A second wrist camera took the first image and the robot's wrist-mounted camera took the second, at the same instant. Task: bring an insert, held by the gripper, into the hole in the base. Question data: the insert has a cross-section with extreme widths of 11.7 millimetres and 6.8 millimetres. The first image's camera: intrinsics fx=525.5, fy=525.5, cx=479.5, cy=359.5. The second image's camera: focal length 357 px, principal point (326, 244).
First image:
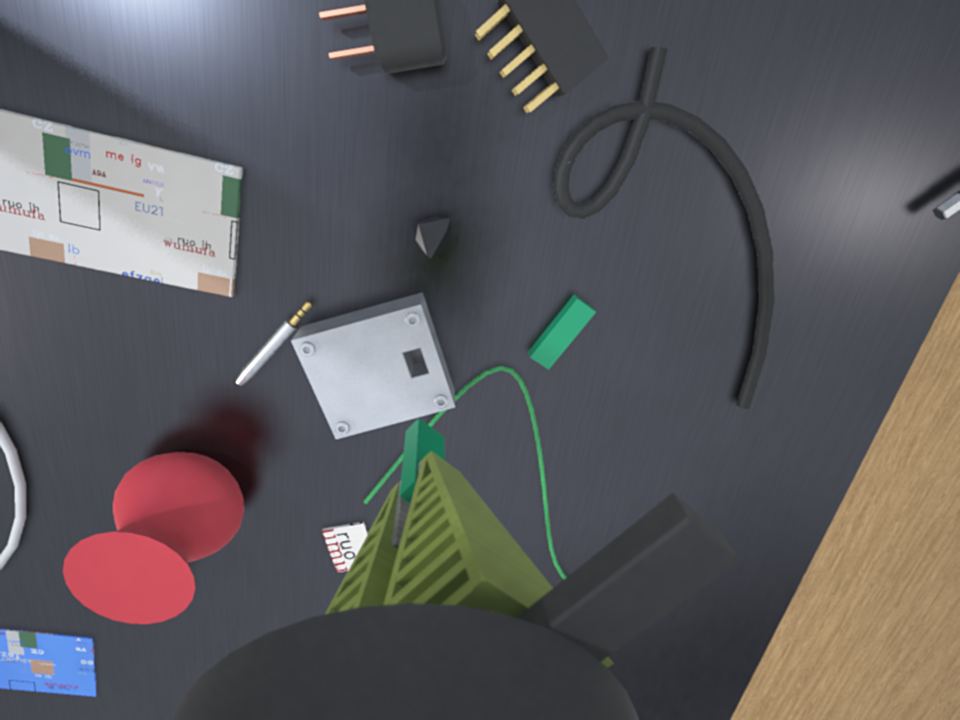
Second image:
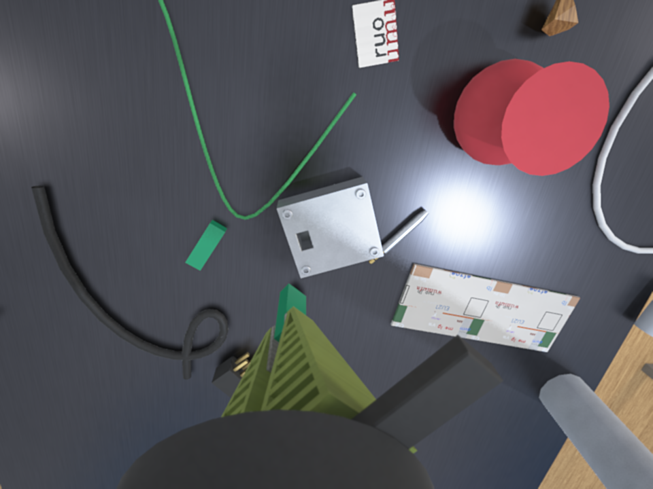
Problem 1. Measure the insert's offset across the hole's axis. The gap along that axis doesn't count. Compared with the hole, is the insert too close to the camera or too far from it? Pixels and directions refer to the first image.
Too close

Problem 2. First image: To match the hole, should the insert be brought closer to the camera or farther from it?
Farther

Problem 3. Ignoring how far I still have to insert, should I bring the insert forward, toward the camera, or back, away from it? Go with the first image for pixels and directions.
I should bring it back.

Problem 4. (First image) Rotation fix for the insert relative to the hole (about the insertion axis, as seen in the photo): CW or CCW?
CW

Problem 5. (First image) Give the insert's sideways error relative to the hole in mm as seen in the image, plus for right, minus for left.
+6 mm

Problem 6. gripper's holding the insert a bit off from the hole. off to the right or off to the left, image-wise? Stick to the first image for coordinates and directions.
to the right

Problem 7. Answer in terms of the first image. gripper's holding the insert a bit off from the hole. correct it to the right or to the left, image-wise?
to the left
